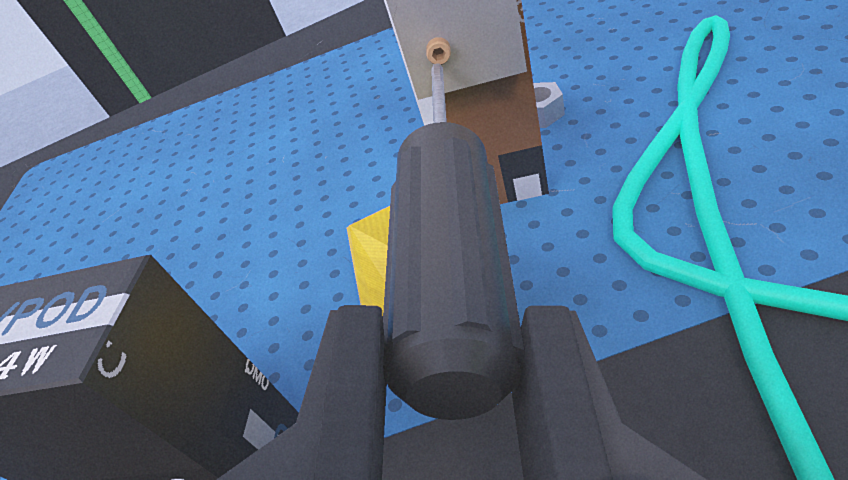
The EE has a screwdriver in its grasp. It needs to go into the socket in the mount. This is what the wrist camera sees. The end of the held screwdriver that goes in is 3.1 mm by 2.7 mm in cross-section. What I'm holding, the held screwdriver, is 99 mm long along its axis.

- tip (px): (437, 68)
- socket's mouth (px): (438, 54)
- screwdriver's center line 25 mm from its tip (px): (439, 115)
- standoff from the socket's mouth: 0.6 mm
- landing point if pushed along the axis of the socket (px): (437, 67)
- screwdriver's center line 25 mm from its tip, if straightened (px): (439, 115)
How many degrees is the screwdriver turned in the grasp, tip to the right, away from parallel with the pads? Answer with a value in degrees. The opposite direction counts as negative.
0
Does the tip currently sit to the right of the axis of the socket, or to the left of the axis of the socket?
left
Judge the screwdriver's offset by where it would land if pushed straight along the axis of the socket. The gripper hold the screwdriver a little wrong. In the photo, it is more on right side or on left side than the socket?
Left side
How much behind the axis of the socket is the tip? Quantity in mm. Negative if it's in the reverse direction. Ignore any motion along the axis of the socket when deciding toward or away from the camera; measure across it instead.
3.6
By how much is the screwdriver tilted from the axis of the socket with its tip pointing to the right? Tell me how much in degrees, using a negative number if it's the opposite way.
0
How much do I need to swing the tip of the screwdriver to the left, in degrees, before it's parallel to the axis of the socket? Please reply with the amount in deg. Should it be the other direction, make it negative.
0
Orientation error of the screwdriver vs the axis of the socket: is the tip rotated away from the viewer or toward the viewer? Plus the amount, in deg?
0°
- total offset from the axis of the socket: 3.6 mm
